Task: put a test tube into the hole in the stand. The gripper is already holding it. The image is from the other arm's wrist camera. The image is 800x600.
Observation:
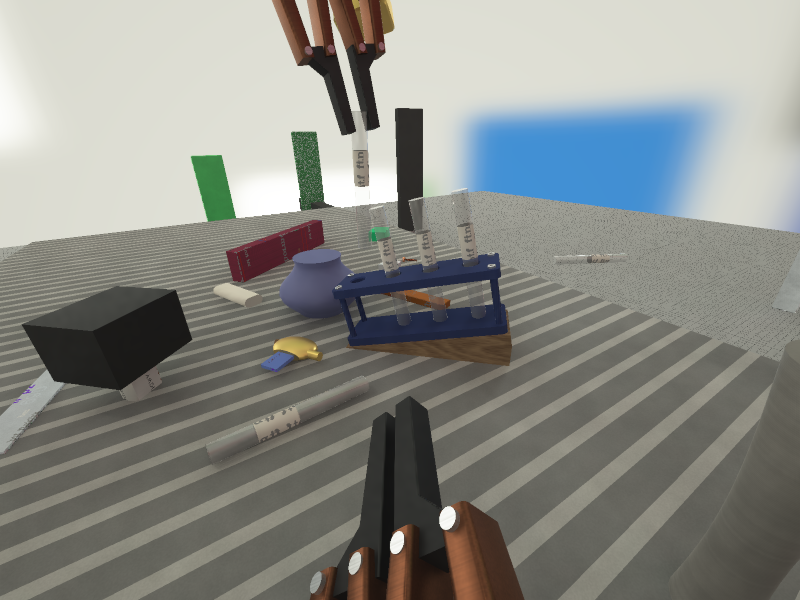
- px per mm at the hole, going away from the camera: 0.3
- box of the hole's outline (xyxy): [351, 277, 365, 282]
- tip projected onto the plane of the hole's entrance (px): (372, 273)
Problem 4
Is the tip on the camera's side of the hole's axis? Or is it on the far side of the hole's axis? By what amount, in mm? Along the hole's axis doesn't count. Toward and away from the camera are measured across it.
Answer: Unclear from this view: somewhere between 4.0 mm to the camera's side and 9.0 mm to the far side. I'd look again from closer, or from another side.
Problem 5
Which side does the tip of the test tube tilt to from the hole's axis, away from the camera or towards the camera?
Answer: away
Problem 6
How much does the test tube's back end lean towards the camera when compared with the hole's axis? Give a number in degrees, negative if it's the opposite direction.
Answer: +8
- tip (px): (365, 247)
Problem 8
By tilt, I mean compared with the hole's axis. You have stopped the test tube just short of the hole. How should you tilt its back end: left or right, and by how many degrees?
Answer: Left, 12°
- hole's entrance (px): (358, 279)
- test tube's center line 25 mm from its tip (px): (363, 216)
